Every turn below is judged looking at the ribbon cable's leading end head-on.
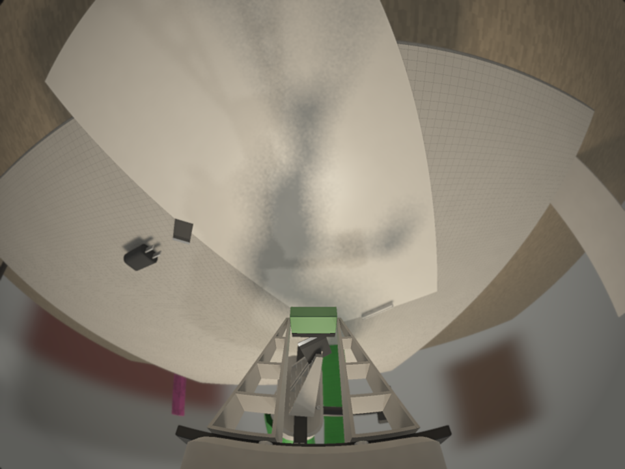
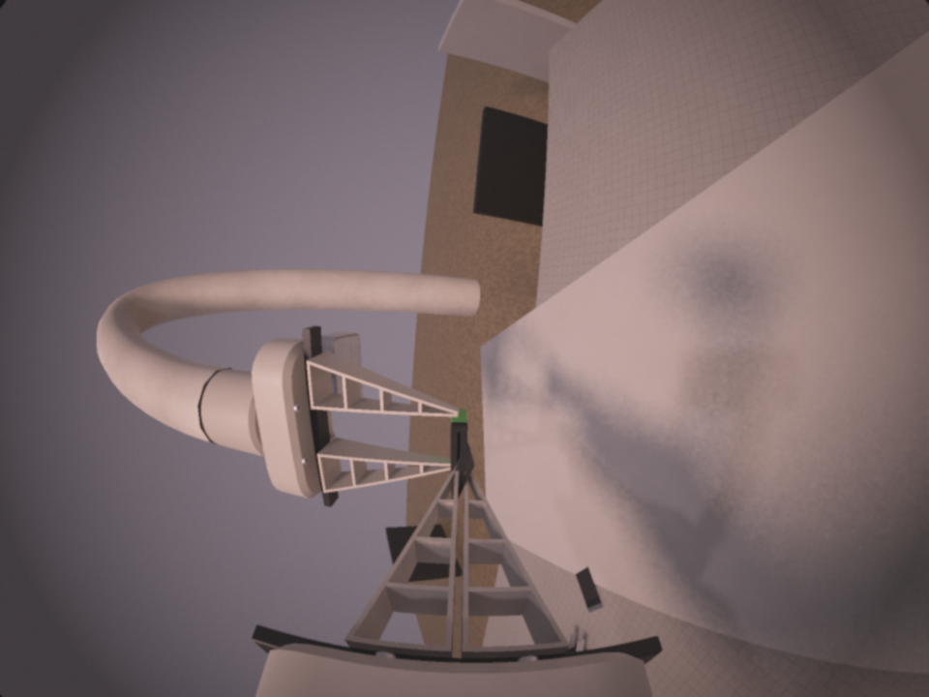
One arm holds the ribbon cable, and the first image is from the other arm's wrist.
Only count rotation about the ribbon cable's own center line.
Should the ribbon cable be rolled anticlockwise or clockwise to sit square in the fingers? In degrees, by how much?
23° clockwise
